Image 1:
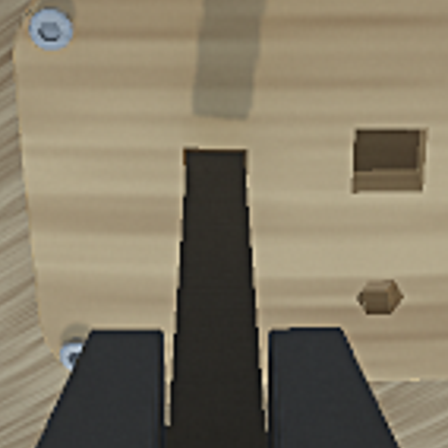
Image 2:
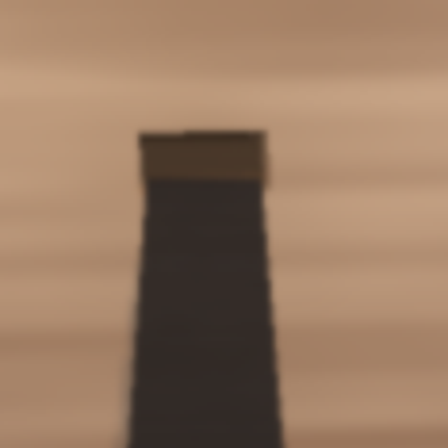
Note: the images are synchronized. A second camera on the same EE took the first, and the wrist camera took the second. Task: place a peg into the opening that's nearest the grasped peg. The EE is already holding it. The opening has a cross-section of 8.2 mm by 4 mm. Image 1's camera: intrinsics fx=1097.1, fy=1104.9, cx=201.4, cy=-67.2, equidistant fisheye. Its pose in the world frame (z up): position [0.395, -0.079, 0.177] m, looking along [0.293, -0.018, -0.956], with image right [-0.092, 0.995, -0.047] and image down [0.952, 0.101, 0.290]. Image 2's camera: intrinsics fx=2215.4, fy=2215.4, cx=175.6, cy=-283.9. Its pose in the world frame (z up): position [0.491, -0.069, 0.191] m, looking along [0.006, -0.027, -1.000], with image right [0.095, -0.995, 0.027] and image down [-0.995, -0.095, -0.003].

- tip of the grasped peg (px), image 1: (215, 162)
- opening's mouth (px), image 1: (215, 162)
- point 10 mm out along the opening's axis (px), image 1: (212, 201)
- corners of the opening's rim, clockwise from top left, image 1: (183, 148), (247, 148), (247, 175), (184, 175)
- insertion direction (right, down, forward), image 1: [0.05, -0.29, 0.96]
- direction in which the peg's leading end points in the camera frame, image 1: [0.01, -0.15, 0.99]
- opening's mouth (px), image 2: (204, 162)
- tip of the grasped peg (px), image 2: (204, 198)
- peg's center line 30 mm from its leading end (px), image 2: (205, 421)
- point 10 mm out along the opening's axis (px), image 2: (210, 195)
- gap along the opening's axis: 3.1 mm
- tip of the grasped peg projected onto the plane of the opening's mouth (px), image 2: (202, 187)
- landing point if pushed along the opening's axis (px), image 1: (216, 151)
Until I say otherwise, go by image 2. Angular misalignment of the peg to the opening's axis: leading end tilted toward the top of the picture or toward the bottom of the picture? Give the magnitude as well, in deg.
up, 9 degrees
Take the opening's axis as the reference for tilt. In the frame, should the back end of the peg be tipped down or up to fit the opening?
up
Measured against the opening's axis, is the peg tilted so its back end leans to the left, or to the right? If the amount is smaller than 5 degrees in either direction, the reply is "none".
none
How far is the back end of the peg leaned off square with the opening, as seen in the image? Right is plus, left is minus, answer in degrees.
-2°
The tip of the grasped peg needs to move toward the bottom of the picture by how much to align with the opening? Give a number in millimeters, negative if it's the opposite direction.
-1.6
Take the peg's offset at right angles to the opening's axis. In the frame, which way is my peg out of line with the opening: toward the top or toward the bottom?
bottom
